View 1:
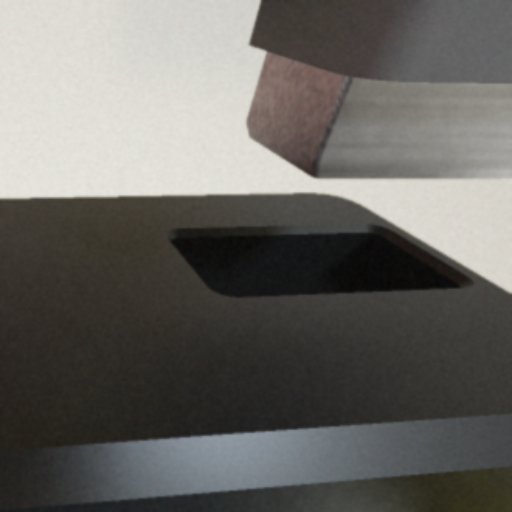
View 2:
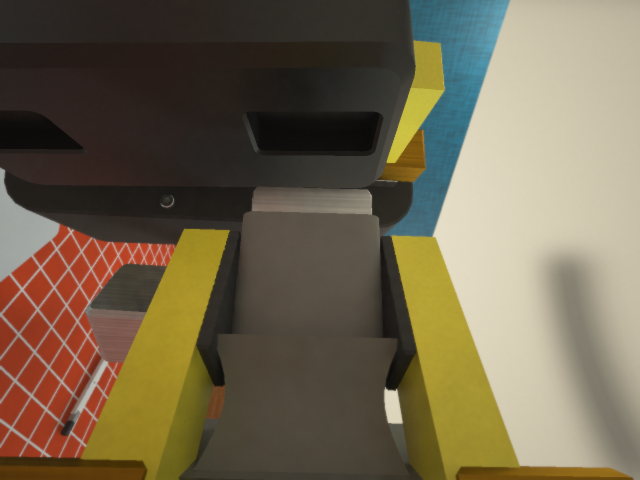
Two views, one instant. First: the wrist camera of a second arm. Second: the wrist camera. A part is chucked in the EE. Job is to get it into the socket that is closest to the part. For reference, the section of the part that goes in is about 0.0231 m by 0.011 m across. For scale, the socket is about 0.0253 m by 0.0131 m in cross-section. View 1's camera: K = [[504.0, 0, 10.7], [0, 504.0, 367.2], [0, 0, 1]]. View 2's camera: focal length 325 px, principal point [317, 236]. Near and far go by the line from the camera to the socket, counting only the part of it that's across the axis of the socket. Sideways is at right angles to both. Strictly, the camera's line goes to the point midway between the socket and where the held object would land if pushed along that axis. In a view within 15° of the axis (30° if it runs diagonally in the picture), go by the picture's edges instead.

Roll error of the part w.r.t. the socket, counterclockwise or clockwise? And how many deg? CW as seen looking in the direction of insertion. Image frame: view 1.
2° clockwise
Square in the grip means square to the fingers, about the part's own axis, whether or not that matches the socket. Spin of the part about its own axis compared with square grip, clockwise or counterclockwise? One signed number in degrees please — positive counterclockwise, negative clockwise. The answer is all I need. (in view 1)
1
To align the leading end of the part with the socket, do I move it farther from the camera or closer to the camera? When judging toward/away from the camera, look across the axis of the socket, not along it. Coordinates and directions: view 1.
Farther
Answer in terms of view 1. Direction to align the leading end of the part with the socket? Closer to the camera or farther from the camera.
Farther
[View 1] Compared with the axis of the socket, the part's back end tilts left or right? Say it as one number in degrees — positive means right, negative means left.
0
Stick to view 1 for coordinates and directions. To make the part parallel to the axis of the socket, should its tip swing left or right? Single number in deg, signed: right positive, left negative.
0
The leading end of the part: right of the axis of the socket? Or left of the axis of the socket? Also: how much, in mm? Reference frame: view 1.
4 mm right
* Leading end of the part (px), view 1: [409, 156]
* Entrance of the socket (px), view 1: [309, 255]
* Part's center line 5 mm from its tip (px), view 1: [445, 84]
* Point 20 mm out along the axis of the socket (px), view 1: [414, 19]
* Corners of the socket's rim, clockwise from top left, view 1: [168, 231], [378, 226], [472, 283], [221, 293]
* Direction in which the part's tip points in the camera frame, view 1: [-0.03, 0.77, 0.63]
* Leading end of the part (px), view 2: [312, 199]
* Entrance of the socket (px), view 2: [313, 135]
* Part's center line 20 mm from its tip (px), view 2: [309, 294]
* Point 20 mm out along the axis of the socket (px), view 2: [310, 227]
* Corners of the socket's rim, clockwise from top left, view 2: [244, 113], [380, 114], [371, 154], [258, 153]
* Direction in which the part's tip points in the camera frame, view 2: [0.02, -0.95, 0.32]
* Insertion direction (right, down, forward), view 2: [0.02, -0.95, 0.32]
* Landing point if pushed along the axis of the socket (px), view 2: [313, 151]
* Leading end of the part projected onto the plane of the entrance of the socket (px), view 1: [344, 284]
